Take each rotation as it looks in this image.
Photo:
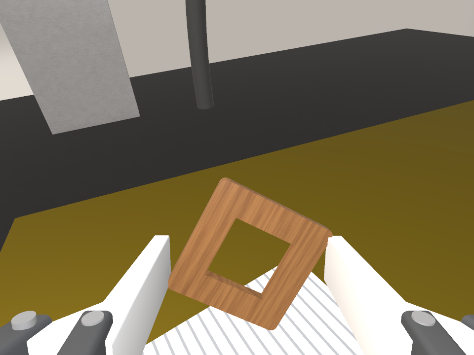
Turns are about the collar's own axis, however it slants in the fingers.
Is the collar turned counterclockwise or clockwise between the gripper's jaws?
Clockwise
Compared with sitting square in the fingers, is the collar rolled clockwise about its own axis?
Yes
